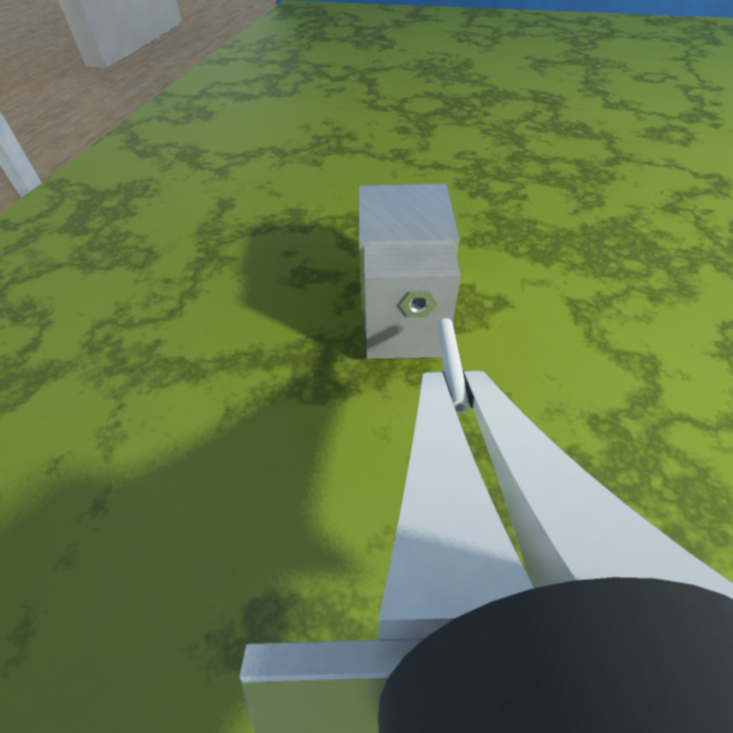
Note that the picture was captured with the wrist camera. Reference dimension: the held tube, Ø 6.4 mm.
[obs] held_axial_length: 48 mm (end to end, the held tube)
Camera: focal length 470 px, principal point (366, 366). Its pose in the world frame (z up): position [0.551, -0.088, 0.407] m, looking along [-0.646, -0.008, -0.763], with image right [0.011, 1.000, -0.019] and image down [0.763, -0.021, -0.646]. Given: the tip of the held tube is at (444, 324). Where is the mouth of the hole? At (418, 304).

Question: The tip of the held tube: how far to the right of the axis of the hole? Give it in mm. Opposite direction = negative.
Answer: +10
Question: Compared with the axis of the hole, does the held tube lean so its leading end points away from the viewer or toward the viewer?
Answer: away
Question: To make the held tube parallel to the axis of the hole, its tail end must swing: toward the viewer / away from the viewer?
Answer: away
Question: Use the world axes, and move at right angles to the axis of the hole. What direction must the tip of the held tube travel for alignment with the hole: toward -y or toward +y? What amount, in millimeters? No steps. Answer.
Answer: -y, 10 mm
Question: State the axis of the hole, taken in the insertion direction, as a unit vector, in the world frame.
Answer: [-1.00, 0.00, 0.00]
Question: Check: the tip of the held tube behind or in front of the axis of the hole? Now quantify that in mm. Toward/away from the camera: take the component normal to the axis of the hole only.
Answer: behind, 2 mm
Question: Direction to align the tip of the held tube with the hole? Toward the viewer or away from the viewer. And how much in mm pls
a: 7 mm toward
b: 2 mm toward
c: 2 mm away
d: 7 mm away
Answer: b
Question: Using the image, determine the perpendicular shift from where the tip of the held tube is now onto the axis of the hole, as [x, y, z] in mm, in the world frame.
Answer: [0.0, -9.8, 0.3]
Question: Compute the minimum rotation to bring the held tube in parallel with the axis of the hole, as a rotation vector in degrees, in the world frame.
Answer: [0, 9, 1]
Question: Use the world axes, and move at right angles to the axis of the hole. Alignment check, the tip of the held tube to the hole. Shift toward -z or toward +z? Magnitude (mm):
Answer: 0 mm
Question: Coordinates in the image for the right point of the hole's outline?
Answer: (426, 303)
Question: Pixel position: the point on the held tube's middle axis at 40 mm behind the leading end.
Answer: (457, 391)
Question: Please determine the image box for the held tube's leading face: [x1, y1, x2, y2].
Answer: [436, 318, 452, 330]
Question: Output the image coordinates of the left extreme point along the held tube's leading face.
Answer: (436, 326)
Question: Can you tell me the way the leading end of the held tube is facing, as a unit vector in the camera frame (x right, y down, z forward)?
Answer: [0.01, -0.66, 0.75]
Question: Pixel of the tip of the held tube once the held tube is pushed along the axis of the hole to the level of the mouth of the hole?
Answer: (441, 304)
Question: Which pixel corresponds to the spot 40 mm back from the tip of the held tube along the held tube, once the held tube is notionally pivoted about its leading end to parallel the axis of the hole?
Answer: (457, 402)
